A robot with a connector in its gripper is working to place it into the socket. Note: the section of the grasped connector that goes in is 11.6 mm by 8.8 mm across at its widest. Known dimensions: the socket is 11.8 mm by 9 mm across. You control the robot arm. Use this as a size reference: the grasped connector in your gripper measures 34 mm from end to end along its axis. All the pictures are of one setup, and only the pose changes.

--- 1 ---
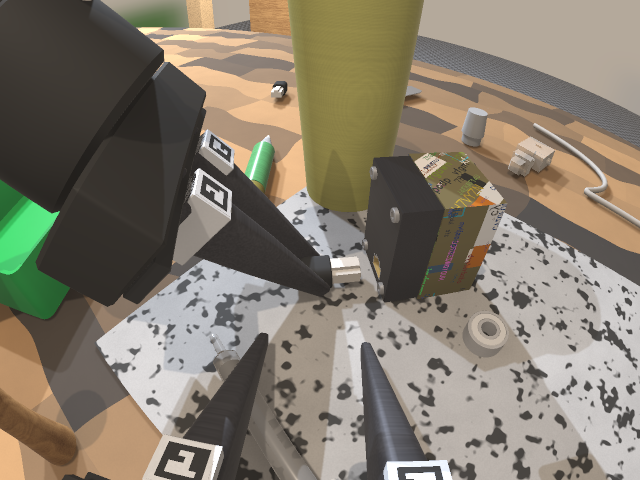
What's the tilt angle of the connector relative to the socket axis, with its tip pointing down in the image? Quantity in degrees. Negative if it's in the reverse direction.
2
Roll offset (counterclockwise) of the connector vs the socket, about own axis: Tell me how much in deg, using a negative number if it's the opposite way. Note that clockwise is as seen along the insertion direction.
0
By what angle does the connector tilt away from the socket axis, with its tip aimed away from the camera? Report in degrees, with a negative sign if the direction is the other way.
-4
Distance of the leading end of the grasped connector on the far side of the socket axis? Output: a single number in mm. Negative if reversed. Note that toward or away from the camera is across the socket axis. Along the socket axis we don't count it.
0
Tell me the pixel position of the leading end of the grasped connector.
(358, 268)
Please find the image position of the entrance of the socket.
(376, 266)
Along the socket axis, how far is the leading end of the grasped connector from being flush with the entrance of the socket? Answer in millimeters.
10 mm

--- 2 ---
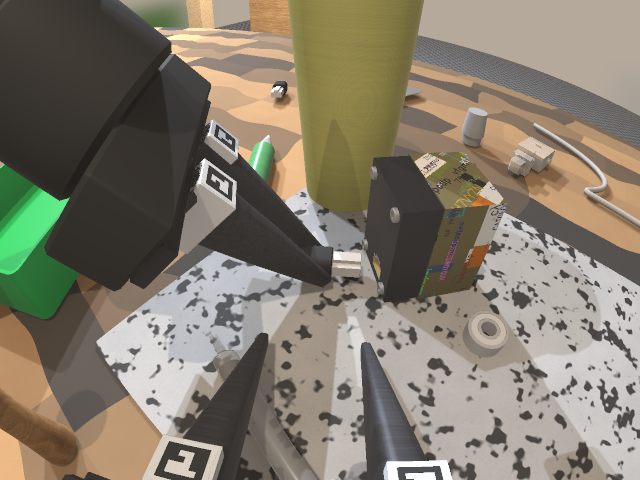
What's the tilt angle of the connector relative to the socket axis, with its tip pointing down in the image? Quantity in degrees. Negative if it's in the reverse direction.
11
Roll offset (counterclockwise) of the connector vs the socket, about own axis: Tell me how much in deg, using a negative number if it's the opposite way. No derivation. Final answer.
0
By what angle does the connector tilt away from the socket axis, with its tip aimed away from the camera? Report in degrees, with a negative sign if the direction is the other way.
-10
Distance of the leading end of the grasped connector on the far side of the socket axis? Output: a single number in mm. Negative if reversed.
1
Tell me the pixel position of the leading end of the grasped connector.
(360, 265)
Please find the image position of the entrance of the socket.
(376, 266)
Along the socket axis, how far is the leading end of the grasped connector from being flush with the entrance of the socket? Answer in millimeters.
9 mm

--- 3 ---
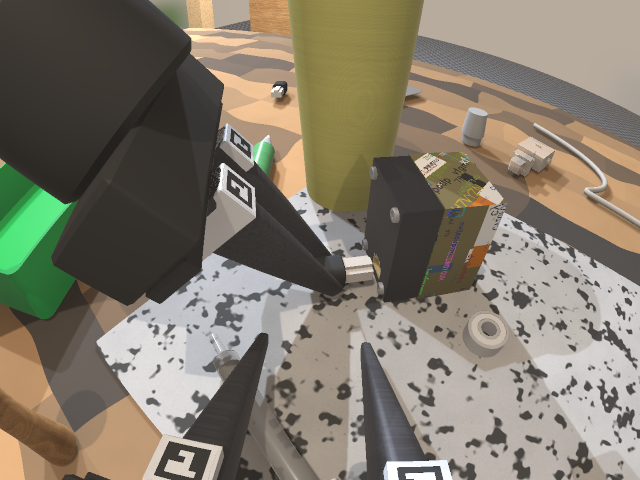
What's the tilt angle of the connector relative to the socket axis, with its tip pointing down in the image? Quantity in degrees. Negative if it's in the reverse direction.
0
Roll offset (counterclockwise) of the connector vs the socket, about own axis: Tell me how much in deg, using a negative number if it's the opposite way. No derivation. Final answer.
0
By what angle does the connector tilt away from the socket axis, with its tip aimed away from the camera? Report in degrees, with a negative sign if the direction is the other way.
0
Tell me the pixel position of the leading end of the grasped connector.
(370, 267)
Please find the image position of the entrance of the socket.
(376, 266)
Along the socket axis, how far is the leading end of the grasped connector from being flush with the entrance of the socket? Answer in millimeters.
4 mm

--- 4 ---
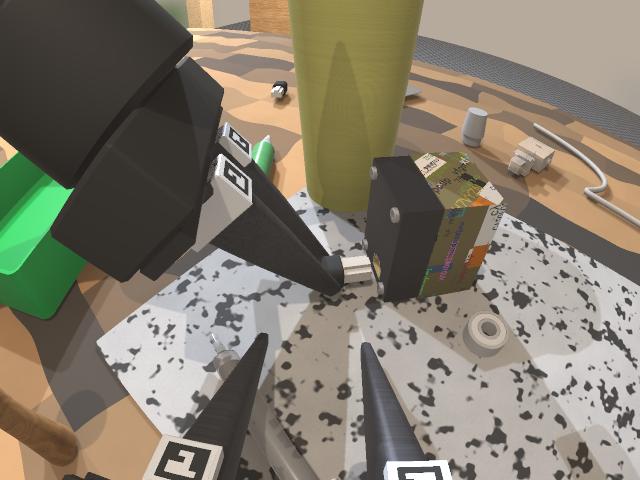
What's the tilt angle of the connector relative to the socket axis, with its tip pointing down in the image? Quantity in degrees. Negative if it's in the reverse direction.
0
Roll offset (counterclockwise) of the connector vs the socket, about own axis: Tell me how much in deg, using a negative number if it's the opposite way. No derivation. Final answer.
0
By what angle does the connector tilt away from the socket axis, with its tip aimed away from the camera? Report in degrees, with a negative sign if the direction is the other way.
0
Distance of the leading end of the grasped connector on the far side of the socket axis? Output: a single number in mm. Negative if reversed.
0
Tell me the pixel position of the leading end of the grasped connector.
(368, 267)
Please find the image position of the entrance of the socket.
(376, 266)
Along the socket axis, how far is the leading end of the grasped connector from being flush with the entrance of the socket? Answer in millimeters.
4 mm

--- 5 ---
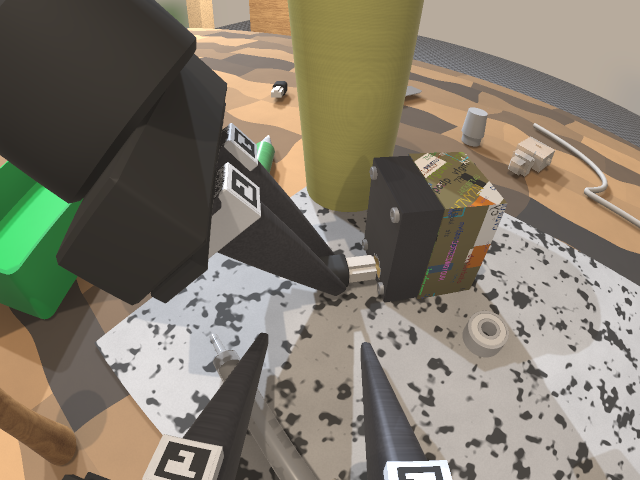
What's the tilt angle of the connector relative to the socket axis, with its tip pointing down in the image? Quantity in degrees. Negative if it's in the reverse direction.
0
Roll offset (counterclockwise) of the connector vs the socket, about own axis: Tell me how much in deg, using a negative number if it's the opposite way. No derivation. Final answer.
0
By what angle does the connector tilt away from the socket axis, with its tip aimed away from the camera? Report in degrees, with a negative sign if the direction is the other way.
0
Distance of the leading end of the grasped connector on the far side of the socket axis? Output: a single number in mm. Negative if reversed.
0
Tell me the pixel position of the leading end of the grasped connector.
(373, 266)
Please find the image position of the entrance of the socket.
(376, 266)
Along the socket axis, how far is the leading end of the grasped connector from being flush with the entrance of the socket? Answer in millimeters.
2 mm

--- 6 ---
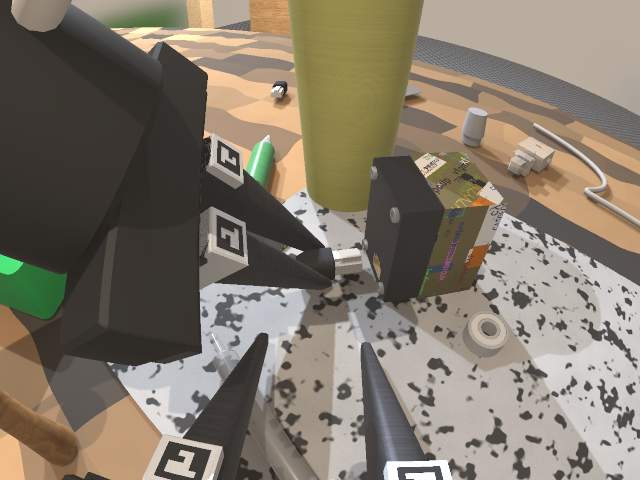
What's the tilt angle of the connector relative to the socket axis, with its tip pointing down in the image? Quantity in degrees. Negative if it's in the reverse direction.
0
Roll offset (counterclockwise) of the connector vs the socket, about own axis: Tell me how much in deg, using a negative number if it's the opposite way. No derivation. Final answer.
1
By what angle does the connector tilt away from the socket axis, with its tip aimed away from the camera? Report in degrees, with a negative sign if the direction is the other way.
0
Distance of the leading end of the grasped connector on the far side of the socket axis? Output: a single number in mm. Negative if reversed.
4
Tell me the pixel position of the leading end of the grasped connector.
(359, 259)
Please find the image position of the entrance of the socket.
(376, 266)
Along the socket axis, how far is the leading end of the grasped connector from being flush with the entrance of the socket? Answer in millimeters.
8 mm

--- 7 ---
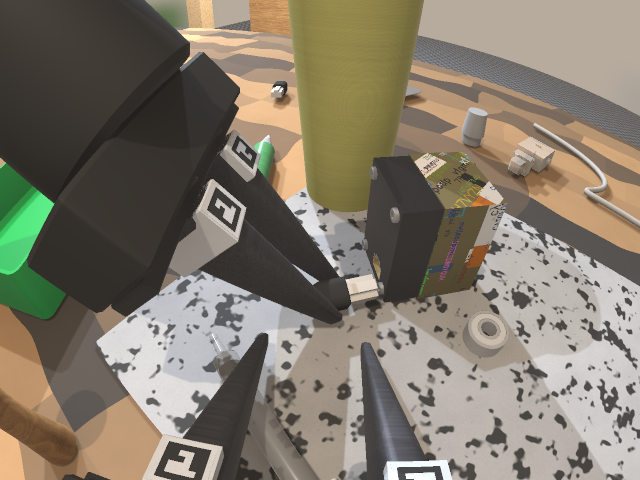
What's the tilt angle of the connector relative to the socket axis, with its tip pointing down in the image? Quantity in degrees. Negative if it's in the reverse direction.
-4
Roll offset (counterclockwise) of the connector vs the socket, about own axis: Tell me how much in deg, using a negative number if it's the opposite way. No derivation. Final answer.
-23
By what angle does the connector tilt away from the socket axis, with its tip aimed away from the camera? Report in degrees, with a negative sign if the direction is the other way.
3
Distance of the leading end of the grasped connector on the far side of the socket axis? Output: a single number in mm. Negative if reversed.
-8
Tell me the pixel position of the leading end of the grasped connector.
(374, 286)
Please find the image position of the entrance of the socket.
(376, 266)
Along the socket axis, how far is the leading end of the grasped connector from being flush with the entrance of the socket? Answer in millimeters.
5 mm

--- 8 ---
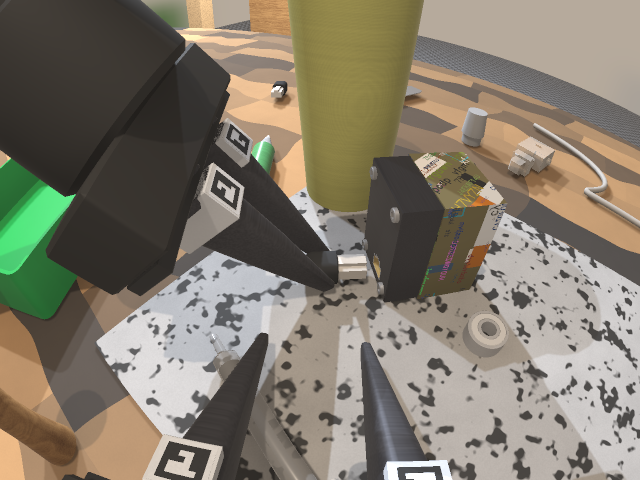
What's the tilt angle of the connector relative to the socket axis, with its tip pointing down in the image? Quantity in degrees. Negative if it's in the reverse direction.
5
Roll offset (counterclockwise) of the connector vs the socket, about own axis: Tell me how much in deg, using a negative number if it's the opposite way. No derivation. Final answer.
-1
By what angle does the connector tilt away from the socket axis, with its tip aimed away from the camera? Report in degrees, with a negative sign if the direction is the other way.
-5
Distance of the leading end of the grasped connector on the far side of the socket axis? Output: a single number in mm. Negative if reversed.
1
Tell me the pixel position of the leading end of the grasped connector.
(365, 266)
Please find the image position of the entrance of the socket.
(376, 266)
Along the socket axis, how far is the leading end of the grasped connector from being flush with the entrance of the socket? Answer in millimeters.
6 mm
